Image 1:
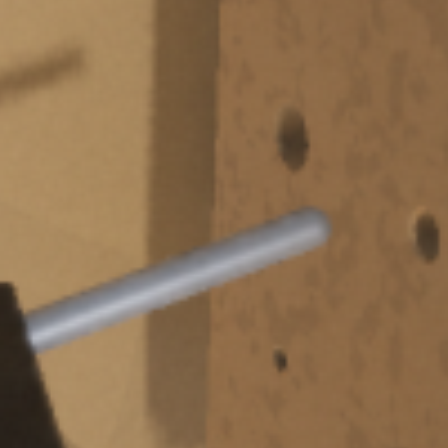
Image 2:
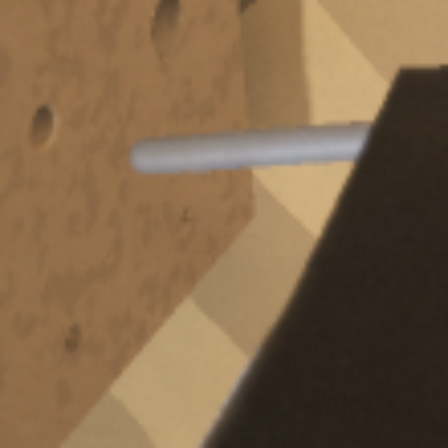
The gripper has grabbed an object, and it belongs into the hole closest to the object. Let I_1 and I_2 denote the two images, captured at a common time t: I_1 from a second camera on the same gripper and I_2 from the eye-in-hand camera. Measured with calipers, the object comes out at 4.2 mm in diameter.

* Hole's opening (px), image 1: (424, 235)
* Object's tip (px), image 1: (327, 220)
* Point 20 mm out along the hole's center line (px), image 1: (241, 265)
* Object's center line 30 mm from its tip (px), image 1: (46, 327)
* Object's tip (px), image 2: (132, 157)
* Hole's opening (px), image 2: (44, 127)
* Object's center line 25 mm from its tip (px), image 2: (331, 142)
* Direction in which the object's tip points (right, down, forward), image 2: [-0.92, 0.11, 0.37]
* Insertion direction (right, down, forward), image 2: [-0.95, -0.10, 0.29]
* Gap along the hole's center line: 10.3 mm
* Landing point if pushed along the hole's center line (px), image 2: (52, 144)
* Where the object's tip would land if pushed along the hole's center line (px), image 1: (420, 205)
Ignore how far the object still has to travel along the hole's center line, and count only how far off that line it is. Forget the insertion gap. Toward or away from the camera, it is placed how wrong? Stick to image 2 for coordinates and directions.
Too far away from the camera
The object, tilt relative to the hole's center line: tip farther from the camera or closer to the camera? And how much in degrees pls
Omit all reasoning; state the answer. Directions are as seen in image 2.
Farther, 7 degrees
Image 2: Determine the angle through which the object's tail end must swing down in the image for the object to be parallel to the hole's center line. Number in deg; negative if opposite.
11
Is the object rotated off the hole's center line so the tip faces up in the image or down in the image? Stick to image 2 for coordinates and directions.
Down
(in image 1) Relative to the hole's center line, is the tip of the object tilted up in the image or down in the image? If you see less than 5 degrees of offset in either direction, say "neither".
Up
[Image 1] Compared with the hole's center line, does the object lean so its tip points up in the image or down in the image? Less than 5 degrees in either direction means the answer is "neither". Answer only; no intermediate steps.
Up
